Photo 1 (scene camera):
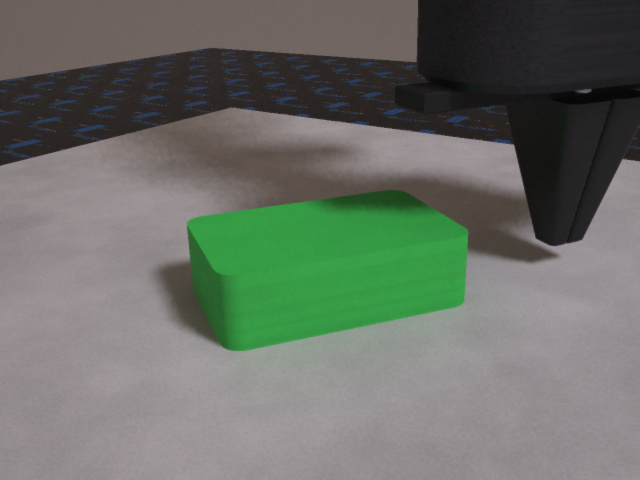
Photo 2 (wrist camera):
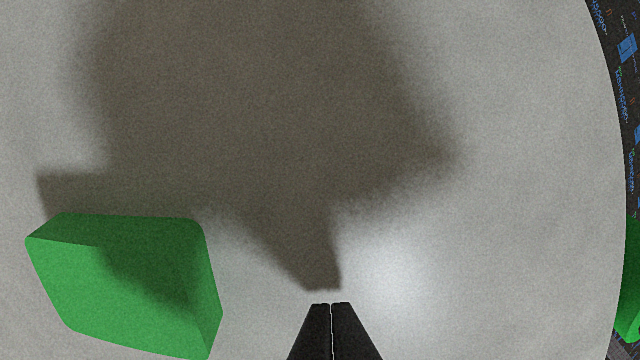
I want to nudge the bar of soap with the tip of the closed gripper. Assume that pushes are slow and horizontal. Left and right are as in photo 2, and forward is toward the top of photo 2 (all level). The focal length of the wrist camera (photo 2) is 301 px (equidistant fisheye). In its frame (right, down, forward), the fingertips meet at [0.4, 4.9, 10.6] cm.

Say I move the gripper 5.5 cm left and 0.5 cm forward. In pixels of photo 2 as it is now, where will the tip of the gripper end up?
[189, 294]

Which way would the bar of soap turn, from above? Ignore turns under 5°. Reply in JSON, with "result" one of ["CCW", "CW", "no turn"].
{"result": "no turn"}
